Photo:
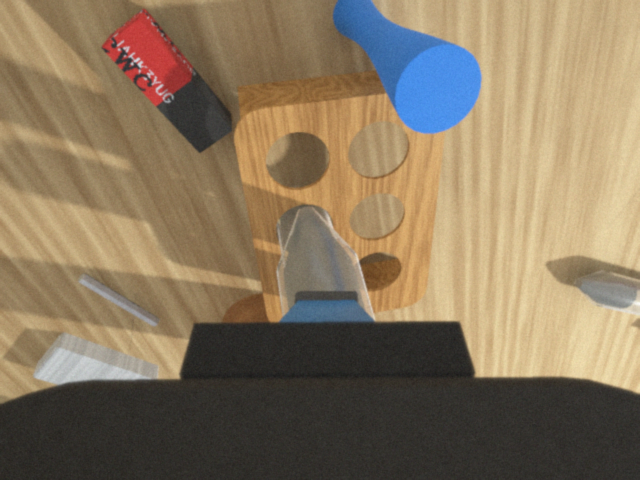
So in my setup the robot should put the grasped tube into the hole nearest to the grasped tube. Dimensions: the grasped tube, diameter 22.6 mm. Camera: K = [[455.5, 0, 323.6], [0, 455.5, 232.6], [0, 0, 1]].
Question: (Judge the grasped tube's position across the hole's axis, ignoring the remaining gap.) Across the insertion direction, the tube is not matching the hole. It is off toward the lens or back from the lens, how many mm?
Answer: Toward the lens, 3.8 mm.

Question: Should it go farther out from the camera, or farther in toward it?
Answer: Farther out from the camera, 3.8 mm.

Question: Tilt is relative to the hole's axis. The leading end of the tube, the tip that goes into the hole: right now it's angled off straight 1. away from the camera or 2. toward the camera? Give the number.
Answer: 2

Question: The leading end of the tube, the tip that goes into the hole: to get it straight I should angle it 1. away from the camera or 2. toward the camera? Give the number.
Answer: 1

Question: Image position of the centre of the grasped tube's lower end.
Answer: [306, 213]

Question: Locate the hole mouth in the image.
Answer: [298, 162]

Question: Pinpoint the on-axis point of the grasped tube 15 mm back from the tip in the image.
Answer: [314, 252]

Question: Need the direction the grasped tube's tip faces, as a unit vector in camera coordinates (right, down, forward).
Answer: [-0.18, -0.76, 0.62]

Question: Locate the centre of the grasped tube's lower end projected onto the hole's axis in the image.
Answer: [315, 220]

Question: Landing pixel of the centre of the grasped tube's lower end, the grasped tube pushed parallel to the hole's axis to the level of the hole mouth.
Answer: [290, 154]
